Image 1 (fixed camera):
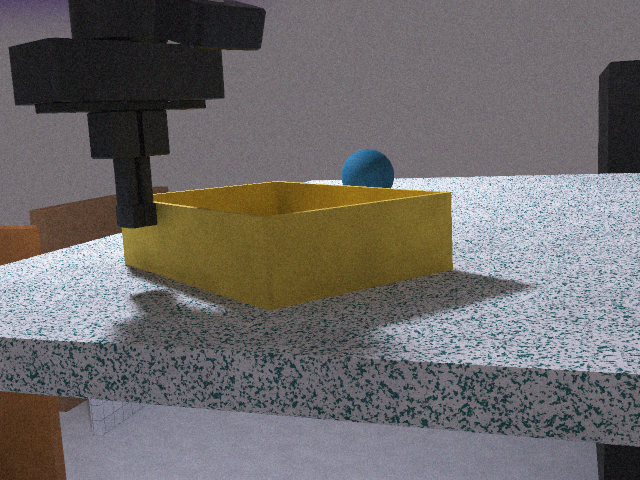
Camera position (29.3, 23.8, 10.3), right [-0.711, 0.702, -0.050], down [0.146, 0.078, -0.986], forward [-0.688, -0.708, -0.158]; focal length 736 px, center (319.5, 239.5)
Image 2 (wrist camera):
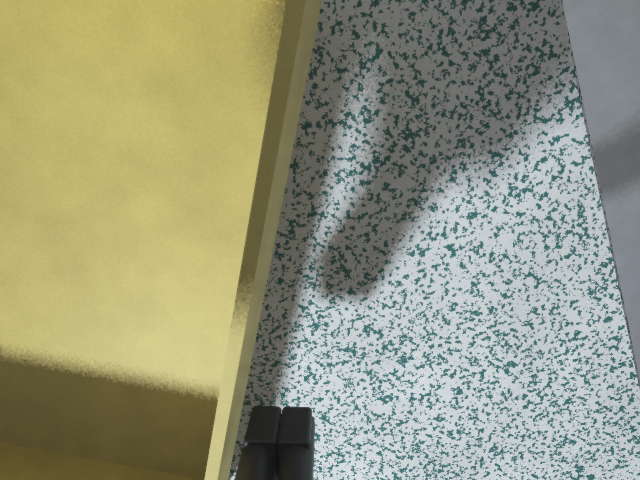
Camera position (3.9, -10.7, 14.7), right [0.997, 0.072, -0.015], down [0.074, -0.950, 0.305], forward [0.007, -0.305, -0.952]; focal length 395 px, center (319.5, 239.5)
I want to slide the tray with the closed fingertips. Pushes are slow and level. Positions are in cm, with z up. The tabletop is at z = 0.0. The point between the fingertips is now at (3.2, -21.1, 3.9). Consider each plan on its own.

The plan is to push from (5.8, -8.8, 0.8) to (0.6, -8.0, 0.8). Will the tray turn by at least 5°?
Yes.

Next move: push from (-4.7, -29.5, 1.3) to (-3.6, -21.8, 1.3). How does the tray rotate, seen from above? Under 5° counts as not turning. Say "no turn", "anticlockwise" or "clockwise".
anticlockwise

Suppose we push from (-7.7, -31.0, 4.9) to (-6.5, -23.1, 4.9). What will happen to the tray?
It slides along with almost no turn.

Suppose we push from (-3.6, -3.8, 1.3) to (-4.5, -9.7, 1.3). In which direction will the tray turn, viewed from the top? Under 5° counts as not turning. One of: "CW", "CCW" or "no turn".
no turn

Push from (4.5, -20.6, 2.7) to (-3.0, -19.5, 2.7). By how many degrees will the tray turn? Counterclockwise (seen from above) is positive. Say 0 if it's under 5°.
-10

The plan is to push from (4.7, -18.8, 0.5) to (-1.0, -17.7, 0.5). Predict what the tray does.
It slides along with almost no turn.

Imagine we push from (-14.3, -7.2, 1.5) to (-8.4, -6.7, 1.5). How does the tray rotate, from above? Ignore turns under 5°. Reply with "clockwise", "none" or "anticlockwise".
clockwise

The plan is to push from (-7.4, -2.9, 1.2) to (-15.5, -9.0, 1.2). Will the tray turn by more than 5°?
Yes

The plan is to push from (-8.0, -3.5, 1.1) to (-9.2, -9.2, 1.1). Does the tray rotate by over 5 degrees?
Yes.

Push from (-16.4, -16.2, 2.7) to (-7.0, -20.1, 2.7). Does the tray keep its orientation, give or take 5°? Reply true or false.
false
